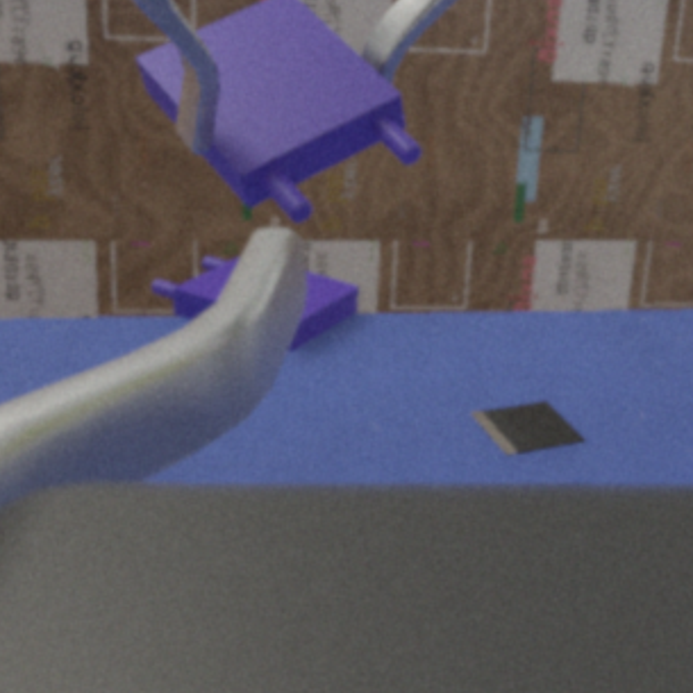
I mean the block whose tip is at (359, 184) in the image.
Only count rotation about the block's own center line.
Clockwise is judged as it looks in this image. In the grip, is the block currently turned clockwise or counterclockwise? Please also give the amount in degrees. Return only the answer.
Counterclockwise, 22°
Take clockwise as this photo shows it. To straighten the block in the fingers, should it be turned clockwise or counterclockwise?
Clockwise
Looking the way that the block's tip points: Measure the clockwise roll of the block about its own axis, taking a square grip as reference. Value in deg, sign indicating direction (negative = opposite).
22
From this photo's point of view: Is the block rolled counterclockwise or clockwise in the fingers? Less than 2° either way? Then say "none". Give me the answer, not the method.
Counterclockwise
